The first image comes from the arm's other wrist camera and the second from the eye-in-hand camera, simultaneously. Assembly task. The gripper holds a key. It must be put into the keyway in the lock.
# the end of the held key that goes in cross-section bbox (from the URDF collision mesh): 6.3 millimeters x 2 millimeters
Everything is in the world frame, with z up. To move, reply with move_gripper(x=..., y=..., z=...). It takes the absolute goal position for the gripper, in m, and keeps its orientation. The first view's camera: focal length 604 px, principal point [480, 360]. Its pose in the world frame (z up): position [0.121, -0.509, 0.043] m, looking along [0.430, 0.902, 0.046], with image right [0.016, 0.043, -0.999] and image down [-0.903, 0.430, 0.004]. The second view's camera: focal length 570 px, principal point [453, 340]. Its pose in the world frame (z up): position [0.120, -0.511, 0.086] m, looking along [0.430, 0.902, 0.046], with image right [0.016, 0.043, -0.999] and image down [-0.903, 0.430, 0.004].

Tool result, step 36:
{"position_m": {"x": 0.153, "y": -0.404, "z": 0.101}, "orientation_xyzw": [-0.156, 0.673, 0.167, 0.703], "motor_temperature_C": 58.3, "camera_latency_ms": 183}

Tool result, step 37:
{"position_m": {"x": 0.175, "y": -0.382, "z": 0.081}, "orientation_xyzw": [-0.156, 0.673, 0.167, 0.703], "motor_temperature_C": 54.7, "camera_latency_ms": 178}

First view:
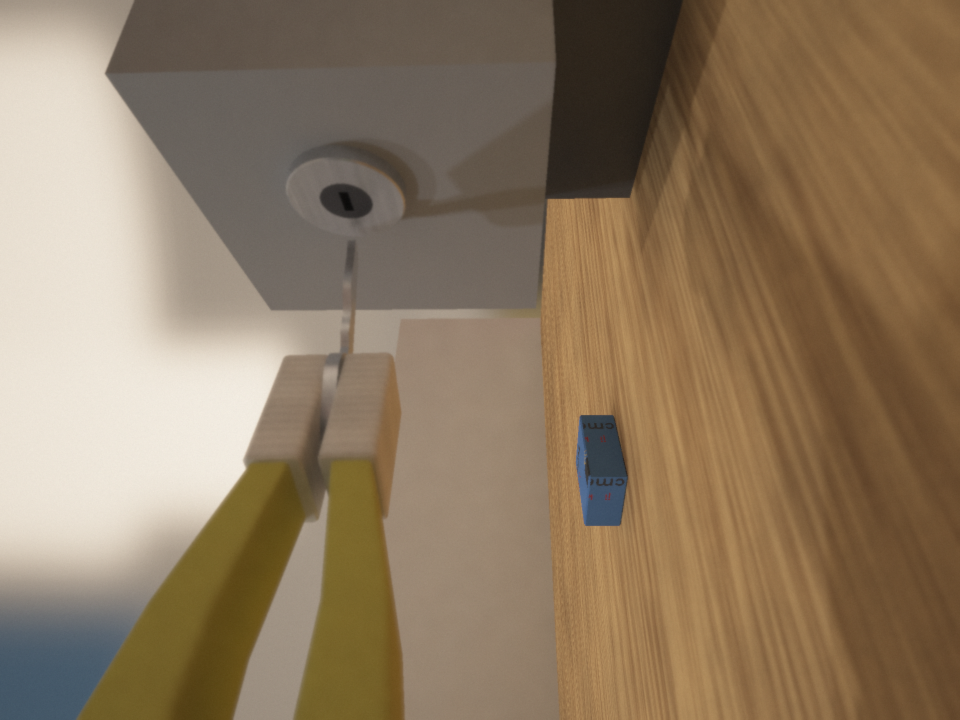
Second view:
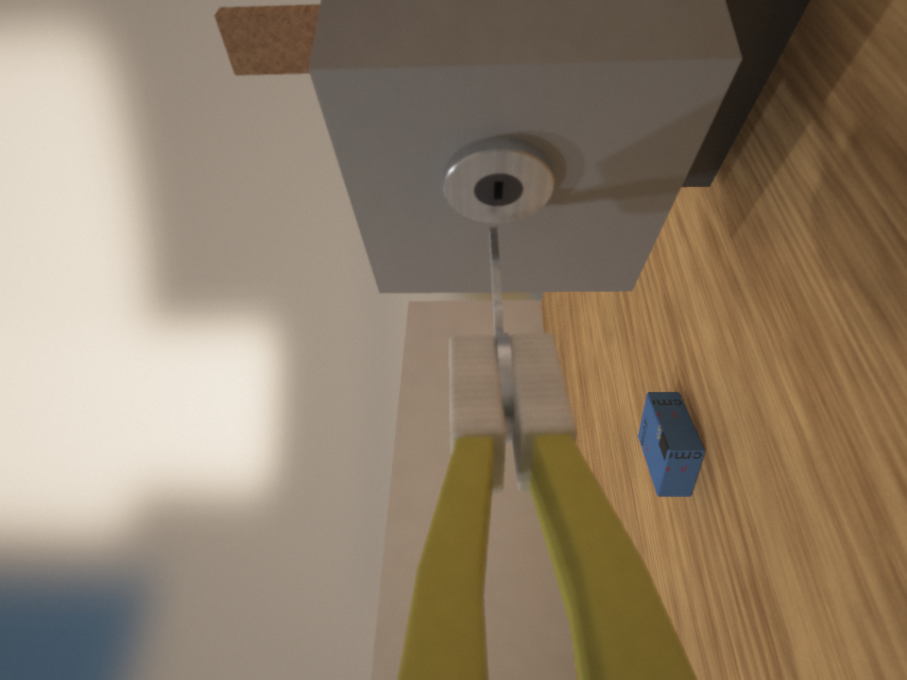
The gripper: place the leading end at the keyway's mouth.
move_gripper(x=0.178, y=-0.394, z=0.080)
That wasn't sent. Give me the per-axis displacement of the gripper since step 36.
{"x": 0.022, "y": 0.022, "z": -0.020}
